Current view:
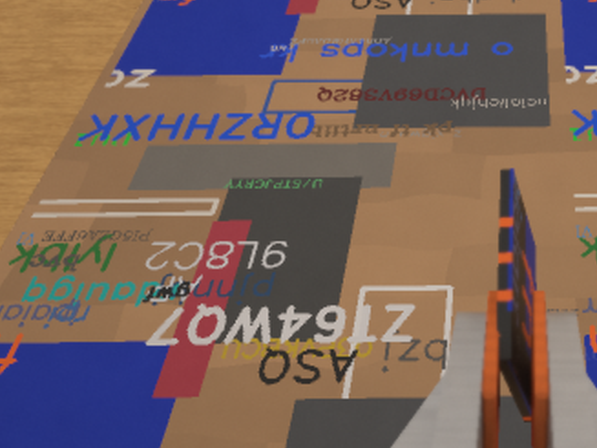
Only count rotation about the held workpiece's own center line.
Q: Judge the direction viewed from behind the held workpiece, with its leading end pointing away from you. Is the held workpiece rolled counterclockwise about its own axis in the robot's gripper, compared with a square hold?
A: Yes
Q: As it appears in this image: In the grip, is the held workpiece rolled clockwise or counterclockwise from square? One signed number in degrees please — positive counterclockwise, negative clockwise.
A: 10
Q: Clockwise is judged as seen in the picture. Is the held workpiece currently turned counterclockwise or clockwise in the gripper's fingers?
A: Counterclockwise
